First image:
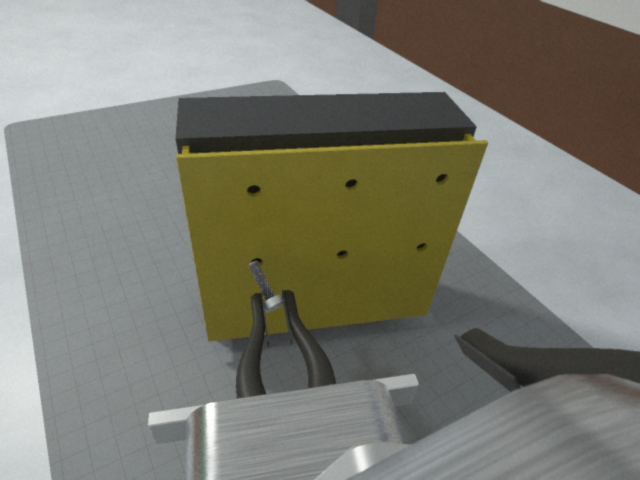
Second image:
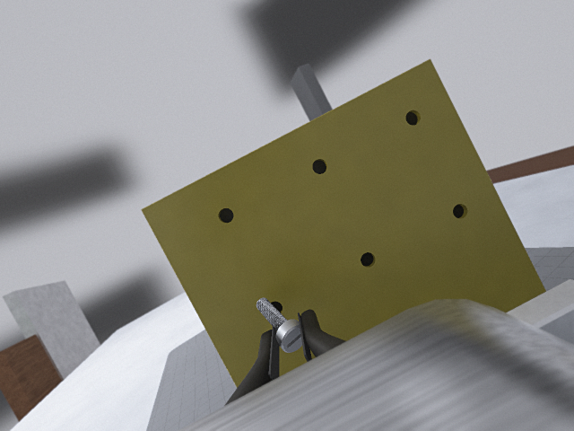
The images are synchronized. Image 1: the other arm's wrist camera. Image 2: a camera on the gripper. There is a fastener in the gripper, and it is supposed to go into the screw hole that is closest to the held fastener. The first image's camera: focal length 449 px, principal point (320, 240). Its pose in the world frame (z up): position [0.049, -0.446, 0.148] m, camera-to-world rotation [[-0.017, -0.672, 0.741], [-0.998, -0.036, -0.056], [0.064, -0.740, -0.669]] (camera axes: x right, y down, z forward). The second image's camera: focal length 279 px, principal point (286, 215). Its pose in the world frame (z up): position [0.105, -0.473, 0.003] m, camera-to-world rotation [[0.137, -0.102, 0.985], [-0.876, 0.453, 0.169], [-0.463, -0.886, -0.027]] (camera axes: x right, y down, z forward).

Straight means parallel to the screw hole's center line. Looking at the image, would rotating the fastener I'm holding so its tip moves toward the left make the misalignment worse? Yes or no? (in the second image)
Yes
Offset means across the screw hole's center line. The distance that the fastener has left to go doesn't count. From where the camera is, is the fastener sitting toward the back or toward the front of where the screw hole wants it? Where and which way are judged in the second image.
front
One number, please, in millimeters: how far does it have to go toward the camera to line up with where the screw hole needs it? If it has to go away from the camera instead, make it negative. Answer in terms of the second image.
-4.6 mm
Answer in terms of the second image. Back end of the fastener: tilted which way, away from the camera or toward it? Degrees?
Away from the camera, 11°
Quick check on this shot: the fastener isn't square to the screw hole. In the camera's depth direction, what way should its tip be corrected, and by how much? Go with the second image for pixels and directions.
Away from the camera, 11°
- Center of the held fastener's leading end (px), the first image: (252, 263)
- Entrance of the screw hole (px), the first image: (256, 262)
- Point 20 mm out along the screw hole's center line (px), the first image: (260, 288)
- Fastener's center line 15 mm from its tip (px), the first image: (264, 287)
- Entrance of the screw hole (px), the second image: (275, 308)
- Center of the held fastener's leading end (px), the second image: (261, 303)
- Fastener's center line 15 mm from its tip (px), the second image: (278, 321)
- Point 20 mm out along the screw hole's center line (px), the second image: (274, 325)
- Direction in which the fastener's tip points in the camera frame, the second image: [-0.53, -0.24, 0.82]
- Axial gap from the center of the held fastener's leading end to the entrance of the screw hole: 8.1 mm
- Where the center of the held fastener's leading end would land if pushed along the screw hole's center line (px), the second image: (262, 297)
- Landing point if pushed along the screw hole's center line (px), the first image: (251, 253)
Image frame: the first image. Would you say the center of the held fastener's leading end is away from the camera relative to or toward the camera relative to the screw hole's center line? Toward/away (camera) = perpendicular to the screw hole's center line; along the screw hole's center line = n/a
Toward
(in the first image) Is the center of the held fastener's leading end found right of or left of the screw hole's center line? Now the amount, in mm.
2.3 mm left
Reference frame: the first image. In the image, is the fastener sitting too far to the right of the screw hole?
No
